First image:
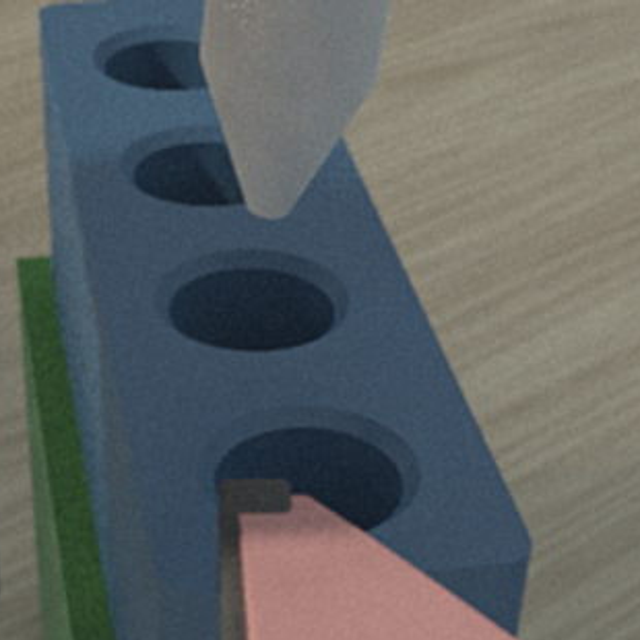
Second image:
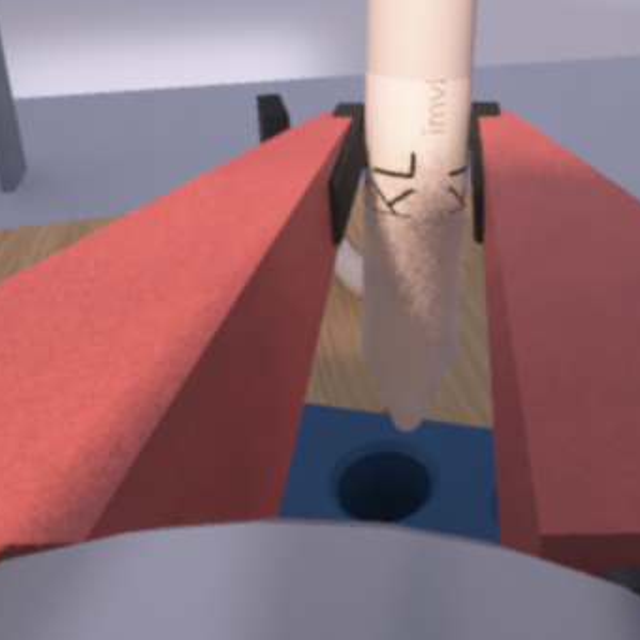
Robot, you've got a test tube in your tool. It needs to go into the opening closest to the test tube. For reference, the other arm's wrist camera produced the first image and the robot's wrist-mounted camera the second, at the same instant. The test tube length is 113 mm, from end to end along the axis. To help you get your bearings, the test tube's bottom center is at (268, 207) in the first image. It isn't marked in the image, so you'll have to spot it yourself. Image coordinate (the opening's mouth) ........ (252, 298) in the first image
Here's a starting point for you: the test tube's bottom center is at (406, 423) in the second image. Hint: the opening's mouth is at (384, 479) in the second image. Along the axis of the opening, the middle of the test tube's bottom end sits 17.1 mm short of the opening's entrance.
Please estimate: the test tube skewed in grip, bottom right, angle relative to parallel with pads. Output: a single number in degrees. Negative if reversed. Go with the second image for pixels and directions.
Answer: -3.3
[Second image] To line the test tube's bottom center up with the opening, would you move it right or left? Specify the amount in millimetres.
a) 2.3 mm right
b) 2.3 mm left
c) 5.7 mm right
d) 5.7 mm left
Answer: d
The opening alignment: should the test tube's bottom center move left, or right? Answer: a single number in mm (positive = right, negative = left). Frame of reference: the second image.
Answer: -5.7
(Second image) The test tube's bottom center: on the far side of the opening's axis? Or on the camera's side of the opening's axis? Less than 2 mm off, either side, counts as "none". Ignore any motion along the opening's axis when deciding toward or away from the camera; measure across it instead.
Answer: none
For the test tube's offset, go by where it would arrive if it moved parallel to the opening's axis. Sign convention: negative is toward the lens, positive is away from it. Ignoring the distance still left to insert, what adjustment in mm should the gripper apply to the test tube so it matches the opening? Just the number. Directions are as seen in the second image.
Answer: 1.0
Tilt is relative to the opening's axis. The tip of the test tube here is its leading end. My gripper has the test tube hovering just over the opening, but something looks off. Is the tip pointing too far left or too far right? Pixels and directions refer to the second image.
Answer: Too far left.
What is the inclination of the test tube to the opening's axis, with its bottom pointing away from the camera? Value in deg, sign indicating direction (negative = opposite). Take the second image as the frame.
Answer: -4.7
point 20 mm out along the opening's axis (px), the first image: (256, 167)
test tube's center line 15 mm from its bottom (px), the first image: (283, 101)
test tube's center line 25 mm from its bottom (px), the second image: (410, 328)
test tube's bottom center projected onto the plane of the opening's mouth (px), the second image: (407, 480)
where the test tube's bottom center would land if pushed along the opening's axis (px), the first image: (264, 319)
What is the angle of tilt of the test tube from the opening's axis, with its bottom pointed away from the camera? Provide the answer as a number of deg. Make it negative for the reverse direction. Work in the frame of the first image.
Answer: 0.2
